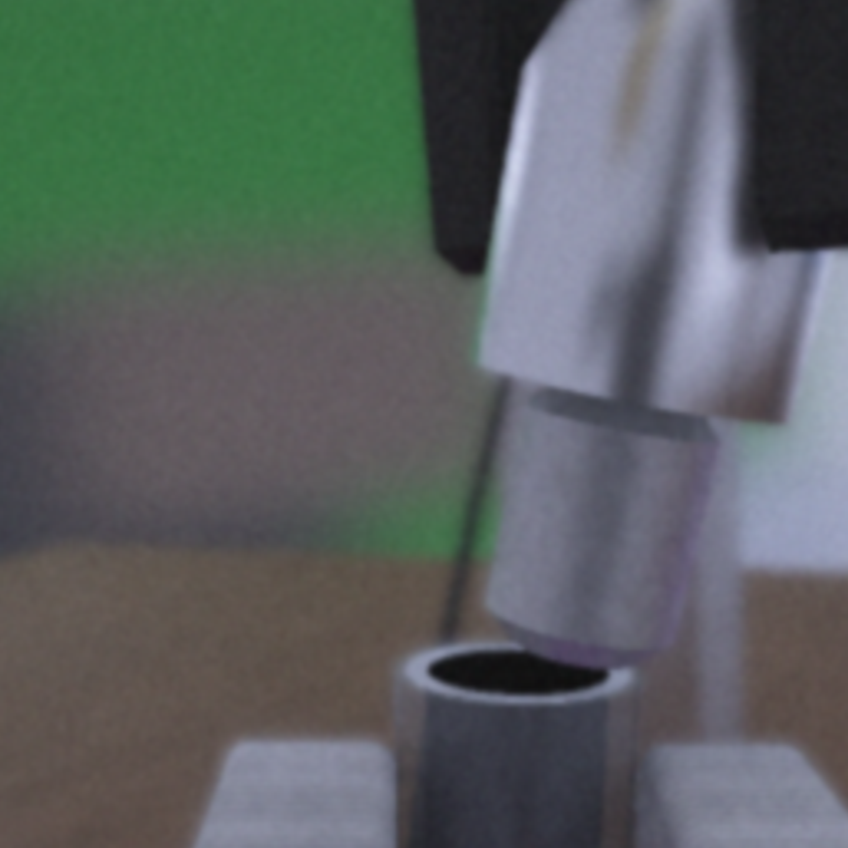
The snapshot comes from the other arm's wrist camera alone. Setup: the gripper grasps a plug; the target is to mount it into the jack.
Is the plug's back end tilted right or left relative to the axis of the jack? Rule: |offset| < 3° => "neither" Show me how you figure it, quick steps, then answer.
Tip at [573, 647]
30 mm back along its center line: [700, 62]
If it were straight, that would be at [599, 52]
The difference has a component of 101.5 px right
At about 20.58 px/mm, that's 101.5 / 20.58 = 4.9 mm
Its back end leans asin(4.9 / 30) = 9° that way, so its tip points left
Answer: Right

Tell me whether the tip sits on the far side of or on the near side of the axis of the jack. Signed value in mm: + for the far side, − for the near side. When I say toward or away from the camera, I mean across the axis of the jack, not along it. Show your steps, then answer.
Tip at [573, 647], jack at [517, 671]
Gap along the axis ≈ 3.7 mm
Pushed straight in, it lands at [570, 712]
Its miss has a component of 38.7 px to the near side
Scale that way ≈ 4.65 px/mm
Offset = 38.7 / 4.65 = 8.3 mm
Answer: -8.3
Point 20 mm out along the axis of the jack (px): [528, 334]
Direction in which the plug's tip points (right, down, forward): [-0.18, 0.94, 0.29]
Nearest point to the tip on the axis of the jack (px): [519, 612]
